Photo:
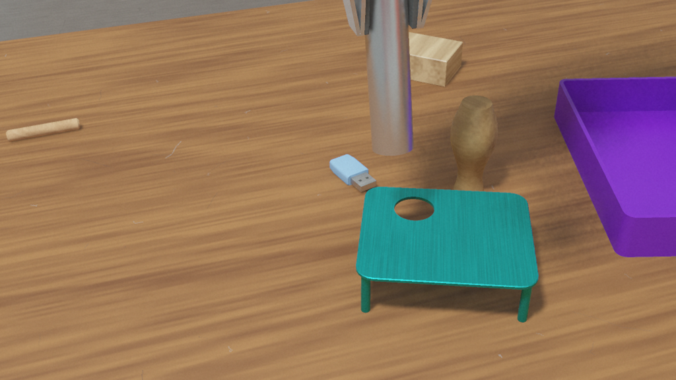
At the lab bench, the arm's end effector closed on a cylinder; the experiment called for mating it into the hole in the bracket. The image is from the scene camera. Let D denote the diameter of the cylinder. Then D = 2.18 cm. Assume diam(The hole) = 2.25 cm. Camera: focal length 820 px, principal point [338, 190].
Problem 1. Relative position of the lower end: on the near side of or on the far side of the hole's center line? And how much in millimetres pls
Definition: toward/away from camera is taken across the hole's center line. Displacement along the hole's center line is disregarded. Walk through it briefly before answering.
Lower end at [392, 147], hole at [414, 208]
Gap along the axis ≈ 43.2 mm
Pushed straight in, it lands at [390, 213]
Its miss has a component of 6.3 px to the near side
Scale that way ≈ 1.07 px/mm
Offset = 6.3 / 1.07 = 5.9 mm
=> near side, 5.9 mm
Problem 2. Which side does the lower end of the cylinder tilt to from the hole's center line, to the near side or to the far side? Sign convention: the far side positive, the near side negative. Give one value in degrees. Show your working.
If it were straight, the cylinder would be seen about 58° from end-on
It's seen about 68° from end-on
Its tail end leans 68 - 58 = 10° to the far side, so its lower end points to the near side
=> -10
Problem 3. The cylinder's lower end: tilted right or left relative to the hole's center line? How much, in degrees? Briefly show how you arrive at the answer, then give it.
Lower end at [392, 147]
50 mm back along its center line: [387, 54]
If it were straight, that would be at [395, 60]
The difference has a component of 8.1 px left
At about 2.03 px/mm, that's 8.1 / 2.03 = 4.0 mm
Its tail end leans asin(4.0 / 50) = 5° that way, so its lower end points right
=> right, 5°
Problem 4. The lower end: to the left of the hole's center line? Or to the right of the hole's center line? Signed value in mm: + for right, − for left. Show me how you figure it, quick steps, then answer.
Lower end at [392, 147], hole at [414, 208]
Gap along the axis ≈ 43.2 mm
Pushed straight in, it lands at [390, 213]
Its miss has a component of 23.2 px left
Scale that way ≈ 1.81 px/mm
Offset = 23.2 / 1.81 = 12.8 mm
=> -12.8
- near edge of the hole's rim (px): [414, 220]
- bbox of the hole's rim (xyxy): [394, 196, 434, 220]
